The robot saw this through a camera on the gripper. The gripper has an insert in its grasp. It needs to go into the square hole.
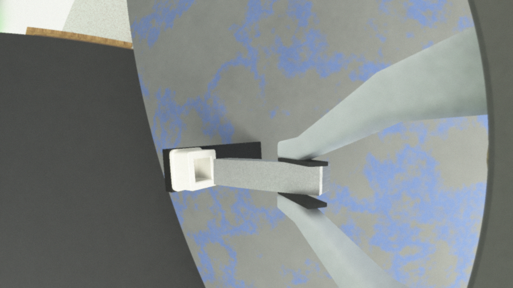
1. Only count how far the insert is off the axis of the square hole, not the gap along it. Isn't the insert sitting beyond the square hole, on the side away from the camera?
No
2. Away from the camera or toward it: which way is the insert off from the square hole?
toward
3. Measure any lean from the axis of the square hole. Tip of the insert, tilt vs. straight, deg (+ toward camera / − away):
3°
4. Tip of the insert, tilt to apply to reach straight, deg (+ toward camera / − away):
-3°
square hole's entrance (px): [203, 169]
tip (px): [220, 170]
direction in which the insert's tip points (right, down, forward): [-0.85, 0.00, 0.53]
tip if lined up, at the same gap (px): [228, 170]
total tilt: 3°
